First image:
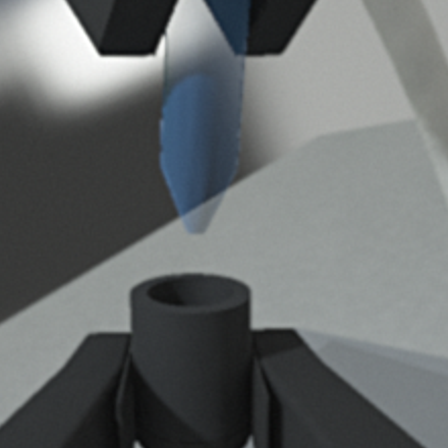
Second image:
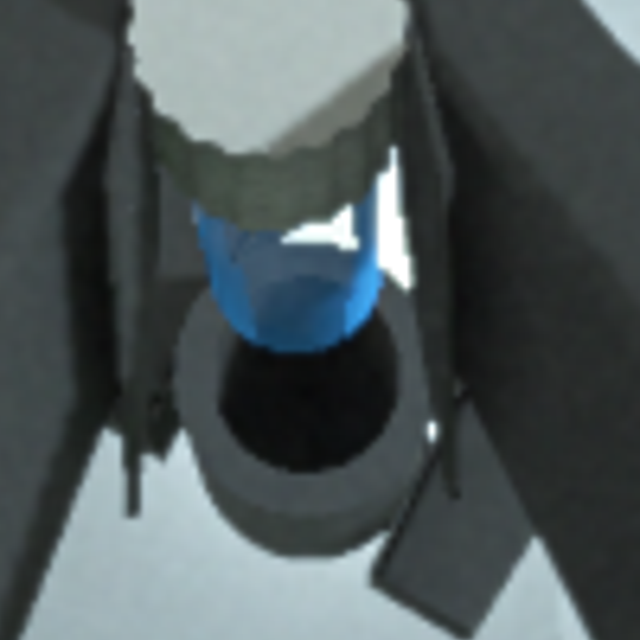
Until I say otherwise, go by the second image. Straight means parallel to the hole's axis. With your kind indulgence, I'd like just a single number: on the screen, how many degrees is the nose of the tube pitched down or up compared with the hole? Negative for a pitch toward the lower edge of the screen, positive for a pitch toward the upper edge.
-5°
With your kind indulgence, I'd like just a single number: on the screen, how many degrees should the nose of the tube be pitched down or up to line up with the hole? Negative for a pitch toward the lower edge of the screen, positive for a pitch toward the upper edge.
+5°
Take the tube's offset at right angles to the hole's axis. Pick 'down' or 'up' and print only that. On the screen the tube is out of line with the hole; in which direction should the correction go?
down
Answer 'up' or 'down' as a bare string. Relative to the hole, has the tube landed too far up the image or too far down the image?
up
